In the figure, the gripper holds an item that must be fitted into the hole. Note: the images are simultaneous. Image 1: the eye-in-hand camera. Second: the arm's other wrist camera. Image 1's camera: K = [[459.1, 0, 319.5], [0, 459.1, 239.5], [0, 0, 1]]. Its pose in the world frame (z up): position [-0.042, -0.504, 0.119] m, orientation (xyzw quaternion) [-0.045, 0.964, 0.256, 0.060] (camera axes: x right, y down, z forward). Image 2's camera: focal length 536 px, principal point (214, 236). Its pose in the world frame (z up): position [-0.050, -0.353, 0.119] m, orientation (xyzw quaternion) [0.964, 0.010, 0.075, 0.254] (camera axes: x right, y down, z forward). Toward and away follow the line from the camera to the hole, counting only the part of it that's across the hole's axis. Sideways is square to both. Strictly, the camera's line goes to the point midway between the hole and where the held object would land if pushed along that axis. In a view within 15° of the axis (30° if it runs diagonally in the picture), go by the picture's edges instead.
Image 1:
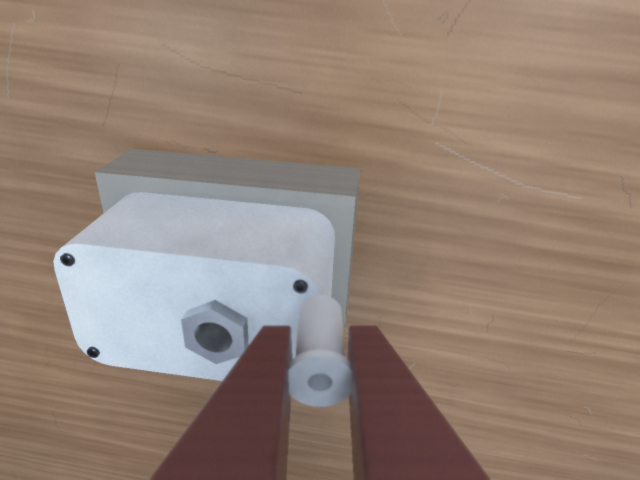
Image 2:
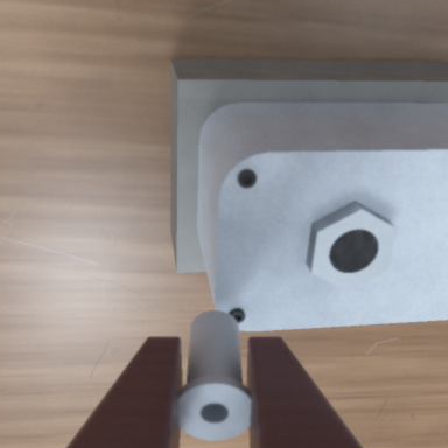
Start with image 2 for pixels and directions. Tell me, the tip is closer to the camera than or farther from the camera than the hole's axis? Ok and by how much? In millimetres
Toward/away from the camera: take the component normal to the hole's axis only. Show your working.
Image 2: tip at (214, 330), hole at (354, 251)
Image 1: tip at (320, 312), hole at (213, 337)
Let g be the gap along the axis, d the offset away from image 2's camera, and s the offset to the right in image 2
s ≈ -35.1 mm
In image 2 it looks -2.4 mm out along the axis: 0.62 g + 0.76 d + 0.18 s = -2.4
In image 1 it looks -16.8 mm out along the axis: 0.72 g - 0.45 d + 0.52 s = -16.8
Solving: g = 3.5 mm, d = 2.3 mm
Final answer: 2.3 mm farther
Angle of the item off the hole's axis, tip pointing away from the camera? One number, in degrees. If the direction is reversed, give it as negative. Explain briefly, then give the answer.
Tip at (214, 330)
20 mm back along its center line: (214, 398)
If it were straight, that would be at (229, 397)
The difference has a component of 4.2 px closer to the camera
At about 3.84 px/mm, that's 4.2 / 3.84 = 1.1 mm
Its tail end leans asin(1.1 / 20) = 3° that way, so its tip points farther from the camera
Final answer: 3
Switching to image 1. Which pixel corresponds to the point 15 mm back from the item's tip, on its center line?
(320, 353)
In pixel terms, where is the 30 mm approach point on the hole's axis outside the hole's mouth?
(169, 424)
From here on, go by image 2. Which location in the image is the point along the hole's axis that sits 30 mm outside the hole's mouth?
(417, 341)
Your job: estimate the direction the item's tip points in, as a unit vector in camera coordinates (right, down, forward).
[0.00, -0.49, 0.87]
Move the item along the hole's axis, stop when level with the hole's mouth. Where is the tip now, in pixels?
(212, 320)
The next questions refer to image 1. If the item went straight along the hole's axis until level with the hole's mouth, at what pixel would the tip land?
(321, 303)
